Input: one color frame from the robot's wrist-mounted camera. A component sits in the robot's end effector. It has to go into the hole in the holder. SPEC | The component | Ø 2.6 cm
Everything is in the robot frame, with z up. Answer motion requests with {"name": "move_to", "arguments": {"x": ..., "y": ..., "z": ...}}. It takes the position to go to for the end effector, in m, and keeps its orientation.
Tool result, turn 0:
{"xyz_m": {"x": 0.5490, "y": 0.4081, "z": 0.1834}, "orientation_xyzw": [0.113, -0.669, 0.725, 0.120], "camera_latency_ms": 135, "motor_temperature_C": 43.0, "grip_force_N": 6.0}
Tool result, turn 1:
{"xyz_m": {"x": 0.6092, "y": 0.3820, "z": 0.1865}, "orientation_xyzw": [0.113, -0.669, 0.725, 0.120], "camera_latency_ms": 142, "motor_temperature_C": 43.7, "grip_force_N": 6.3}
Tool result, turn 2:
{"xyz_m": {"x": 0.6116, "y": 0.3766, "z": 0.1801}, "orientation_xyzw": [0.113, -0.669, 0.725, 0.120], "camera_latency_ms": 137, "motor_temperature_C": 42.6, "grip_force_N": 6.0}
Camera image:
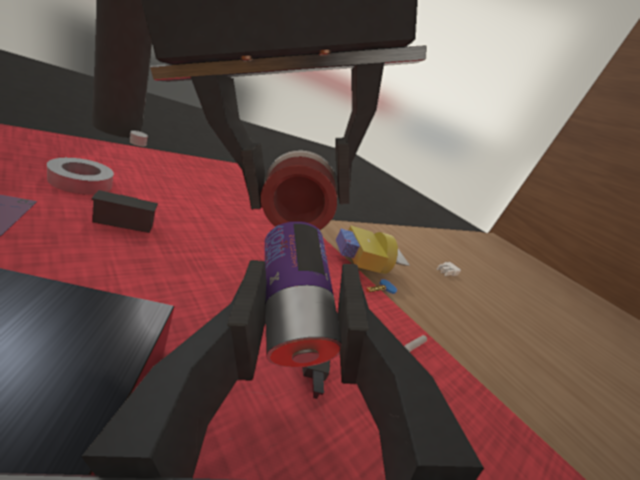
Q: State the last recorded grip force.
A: 6.0 N
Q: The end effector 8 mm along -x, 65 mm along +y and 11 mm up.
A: {"name": "move_to", "arguments": {"x": 0.6036, "y": 0.4416, "z": 0.1911}}
